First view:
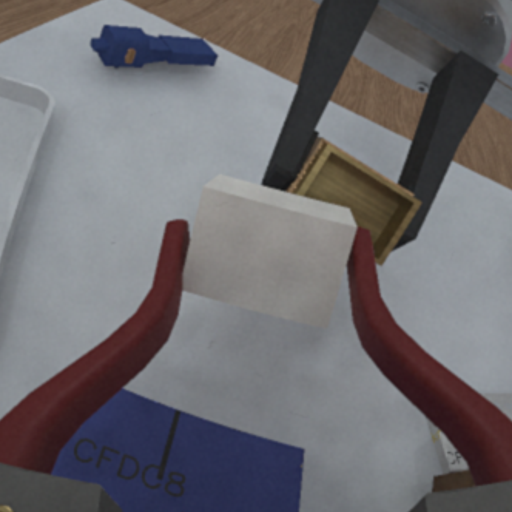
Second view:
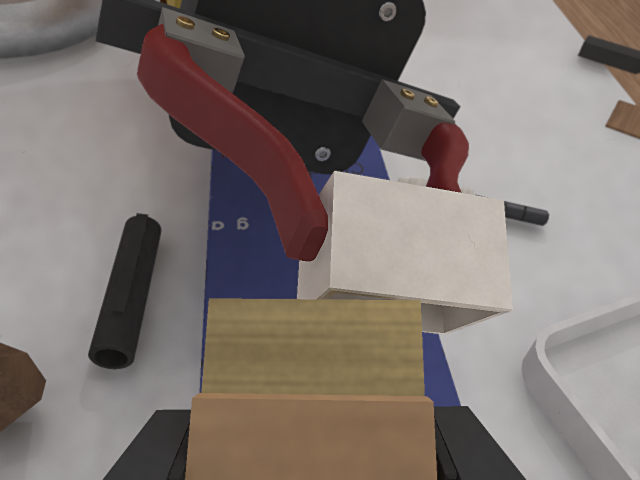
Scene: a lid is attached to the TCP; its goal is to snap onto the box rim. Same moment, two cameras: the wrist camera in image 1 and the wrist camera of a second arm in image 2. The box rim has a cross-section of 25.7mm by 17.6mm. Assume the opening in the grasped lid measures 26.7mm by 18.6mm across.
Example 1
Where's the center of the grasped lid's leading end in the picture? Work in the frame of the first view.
[272, 236]
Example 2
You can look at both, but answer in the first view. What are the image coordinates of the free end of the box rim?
[355, 206]
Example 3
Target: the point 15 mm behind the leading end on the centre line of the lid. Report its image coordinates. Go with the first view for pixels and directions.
[267, 255]
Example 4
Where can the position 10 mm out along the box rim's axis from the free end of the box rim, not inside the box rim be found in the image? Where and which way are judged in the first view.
[362, 214]
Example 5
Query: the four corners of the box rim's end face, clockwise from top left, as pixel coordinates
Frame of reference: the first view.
[328, 143], [422, 202], [381, 266], [286, 210]
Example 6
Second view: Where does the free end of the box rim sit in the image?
[316, 312]
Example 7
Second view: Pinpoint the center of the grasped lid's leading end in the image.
[396, 315]
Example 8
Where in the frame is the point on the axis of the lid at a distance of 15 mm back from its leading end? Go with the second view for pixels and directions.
[396, 230]
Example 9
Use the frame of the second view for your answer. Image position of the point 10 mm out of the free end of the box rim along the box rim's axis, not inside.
[318, 242]
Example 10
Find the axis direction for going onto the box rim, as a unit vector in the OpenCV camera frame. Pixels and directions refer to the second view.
[-0.02, 0.95, -0.31]
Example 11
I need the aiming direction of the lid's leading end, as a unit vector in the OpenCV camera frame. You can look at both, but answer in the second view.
[-0.05, 0.93, -0.36]
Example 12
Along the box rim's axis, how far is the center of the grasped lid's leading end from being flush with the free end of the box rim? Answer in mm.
2 mm
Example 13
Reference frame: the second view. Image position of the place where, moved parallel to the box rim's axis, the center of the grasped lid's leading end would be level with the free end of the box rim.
[397, 329]
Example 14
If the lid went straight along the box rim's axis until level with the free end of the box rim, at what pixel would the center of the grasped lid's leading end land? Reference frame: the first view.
[272, 234]
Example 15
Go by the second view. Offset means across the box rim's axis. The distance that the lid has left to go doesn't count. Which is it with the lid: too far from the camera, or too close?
Too far from the camera, 16 mm.
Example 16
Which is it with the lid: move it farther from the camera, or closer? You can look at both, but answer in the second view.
Move it closer to the camera, 16 mm.
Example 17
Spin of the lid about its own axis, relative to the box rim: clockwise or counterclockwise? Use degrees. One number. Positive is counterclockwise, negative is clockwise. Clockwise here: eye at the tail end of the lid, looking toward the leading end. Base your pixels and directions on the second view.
17
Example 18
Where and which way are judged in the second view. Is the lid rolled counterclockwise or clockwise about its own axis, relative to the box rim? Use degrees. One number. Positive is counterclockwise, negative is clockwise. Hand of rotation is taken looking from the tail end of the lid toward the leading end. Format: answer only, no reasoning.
17
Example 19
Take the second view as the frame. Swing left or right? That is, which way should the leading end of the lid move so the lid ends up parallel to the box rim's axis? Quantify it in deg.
right, 1 degree
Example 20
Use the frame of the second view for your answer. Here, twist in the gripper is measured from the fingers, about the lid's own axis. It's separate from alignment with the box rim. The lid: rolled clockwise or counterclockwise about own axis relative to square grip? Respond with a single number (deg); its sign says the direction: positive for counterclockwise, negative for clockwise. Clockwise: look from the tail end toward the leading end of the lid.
-12
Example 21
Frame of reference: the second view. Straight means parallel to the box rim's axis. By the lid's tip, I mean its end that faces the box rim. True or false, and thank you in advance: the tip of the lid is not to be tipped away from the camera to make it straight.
False
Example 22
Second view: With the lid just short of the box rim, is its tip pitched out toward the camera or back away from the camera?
Out toward the camera
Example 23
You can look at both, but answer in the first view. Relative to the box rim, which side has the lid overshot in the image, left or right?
Left
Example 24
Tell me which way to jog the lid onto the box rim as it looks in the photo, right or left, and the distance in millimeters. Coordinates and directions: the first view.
Right, 19 millimeters
